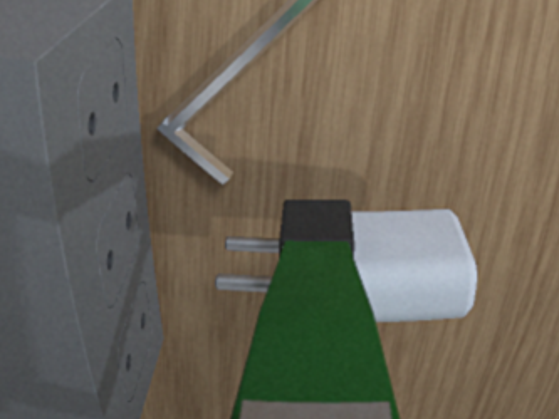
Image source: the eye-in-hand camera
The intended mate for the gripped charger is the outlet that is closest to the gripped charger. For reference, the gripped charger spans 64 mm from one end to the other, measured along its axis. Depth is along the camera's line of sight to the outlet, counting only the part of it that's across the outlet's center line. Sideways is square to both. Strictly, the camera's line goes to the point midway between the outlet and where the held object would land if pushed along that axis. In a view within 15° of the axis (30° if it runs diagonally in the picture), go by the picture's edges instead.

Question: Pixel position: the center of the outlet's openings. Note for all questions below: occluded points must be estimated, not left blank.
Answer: (119, 239)

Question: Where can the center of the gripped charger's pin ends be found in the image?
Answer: (221, 261)

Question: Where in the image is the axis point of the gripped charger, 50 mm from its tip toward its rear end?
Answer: (410, 263)

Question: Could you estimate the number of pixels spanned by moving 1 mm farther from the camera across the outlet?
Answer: 1.0

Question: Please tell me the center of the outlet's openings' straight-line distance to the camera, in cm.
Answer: 18.1 cm

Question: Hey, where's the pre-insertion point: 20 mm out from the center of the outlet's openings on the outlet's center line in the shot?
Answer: (193, 247)

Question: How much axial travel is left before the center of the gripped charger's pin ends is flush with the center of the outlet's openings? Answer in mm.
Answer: 27.1 mm

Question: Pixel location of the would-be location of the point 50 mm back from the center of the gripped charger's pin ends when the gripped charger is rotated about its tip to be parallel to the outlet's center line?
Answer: (410, 264)

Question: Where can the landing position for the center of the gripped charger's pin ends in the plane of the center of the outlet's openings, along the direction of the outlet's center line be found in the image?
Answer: (122, 251)

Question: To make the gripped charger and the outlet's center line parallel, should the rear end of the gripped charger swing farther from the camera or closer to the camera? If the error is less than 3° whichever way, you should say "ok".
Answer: ok

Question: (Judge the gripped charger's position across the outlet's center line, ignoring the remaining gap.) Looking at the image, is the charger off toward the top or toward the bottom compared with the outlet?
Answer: It's off toward the bottom of the image.

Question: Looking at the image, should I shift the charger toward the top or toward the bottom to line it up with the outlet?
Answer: Shift it toward the top of the image.

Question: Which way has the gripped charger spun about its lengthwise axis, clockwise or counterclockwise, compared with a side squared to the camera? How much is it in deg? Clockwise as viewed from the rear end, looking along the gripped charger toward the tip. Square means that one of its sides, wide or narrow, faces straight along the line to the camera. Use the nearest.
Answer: Counterclockwise, 35°
